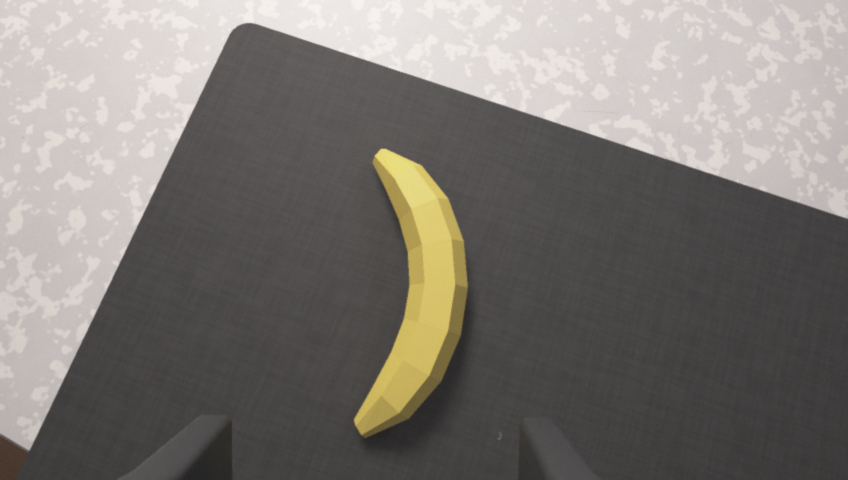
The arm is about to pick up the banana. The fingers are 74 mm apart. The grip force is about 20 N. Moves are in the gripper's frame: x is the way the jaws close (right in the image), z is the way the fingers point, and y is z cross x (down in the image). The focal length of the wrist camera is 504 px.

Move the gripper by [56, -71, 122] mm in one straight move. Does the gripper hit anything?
Yes.

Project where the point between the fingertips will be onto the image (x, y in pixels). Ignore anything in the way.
[510, 198]

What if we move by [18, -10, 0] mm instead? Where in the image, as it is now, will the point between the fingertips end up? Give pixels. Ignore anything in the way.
[446, 421]

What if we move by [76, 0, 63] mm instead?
[587, 380]

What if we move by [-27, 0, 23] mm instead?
[292, 421]
